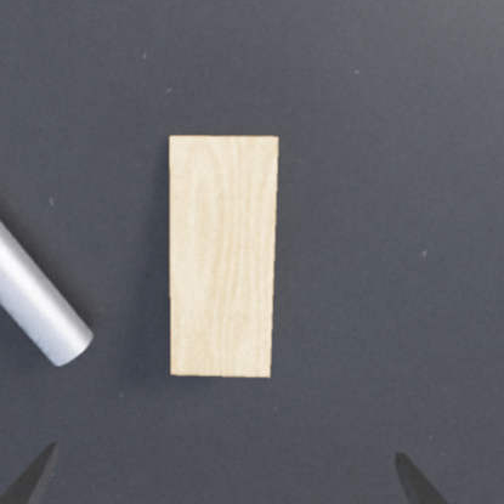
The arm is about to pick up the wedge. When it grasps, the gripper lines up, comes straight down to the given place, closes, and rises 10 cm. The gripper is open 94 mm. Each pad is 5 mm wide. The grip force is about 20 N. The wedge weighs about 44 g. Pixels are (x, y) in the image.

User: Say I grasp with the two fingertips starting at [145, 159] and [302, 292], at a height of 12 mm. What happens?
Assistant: It slips out of the fingers as they lift.
